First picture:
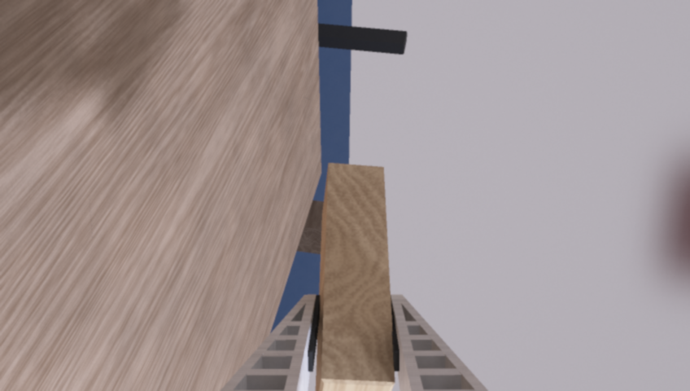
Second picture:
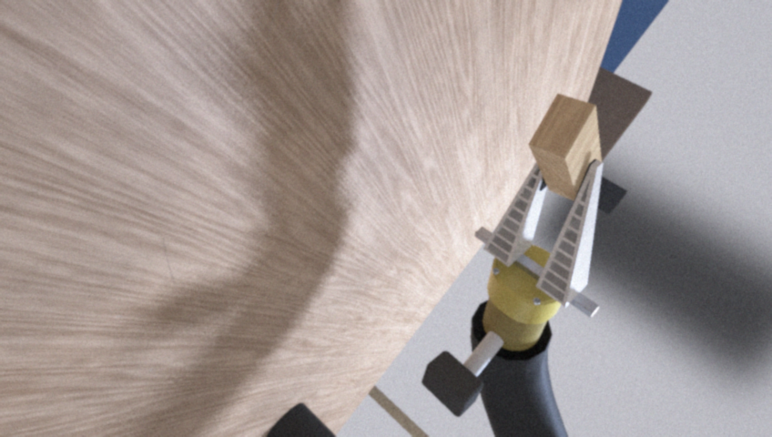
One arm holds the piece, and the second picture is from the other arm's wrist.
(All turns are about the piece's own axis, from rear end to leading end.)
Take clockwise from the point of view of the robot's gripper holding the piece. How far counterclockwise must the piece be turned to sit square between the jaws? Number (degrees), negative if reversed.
+7
